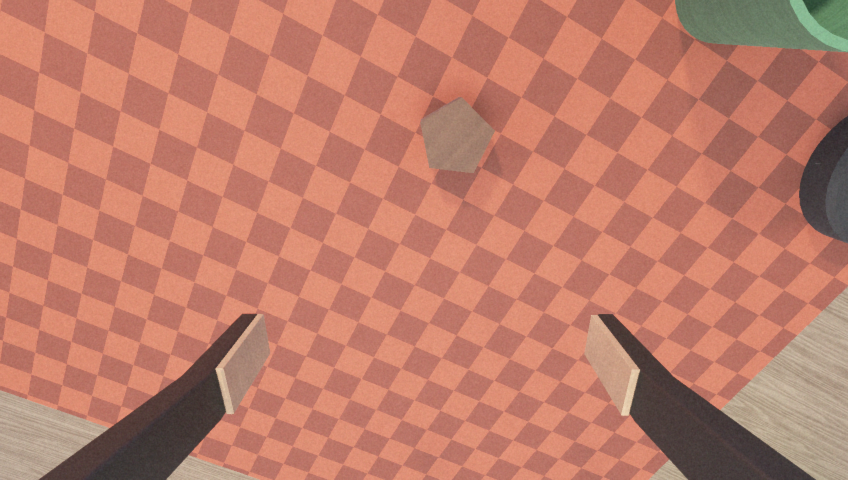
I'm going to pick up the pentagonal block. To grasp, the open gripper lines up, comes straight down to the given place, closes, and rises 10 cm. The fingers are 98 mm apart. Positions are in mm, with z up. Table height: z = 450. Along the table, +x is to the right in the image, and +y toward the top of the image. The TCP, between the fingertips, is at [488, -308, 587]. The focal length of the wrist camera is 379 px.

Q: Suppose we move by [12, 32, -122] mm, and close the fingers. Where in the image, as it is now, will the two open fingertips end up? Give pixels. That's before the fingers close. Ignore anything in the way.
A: [363, 163] and [533, 162]

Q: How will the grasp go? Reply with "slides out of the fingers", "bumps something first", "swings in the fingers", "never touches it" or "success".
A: success

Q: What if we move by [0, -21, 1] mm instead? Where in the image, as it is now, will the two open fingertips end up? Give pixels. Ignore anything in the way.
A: [276, 389] and [577, 390]

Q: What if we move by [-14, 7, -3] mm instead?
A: [223, 307] and [540, 308]

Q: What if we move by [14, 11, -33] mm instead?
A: [335, 258] and [595, 258]

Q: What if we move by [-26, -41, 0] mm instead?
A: [210, 433] and [493, 434]
